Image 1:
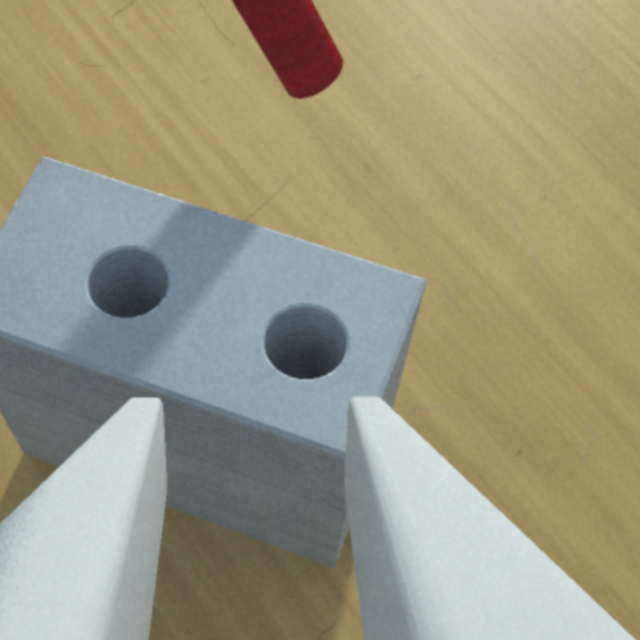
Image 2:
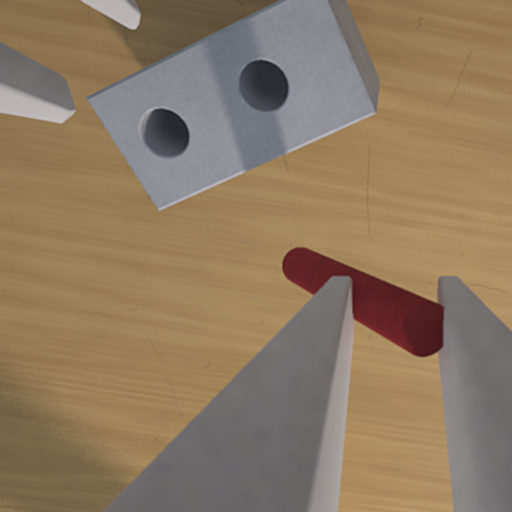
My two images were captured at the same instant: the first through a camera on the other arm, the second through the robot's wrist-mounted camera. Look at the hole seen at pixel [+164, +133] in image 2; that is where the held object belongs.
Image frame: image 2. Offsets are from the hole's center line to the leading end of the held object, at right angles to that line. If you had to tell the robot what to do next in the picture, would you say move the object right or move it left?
I'd say move it left.
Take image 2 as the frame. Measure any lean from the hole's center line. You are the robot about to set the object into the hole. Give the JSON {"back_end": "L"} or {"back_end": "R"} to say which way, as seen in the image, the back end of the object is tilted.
{"back_end": "R"}
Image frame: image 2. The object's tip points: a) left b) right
a
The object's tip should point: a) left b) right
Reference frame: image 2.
b
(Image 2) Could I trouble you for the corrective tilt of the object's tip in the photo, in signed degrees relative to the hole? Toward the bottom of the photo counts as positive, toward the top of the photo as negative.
-12°
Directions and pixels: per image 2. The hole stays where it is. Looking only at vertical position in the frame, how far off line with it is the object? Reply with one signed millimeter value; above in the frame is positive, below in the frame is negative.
-33 mm
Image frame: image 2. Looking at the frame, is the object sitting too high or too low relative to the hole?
Too low
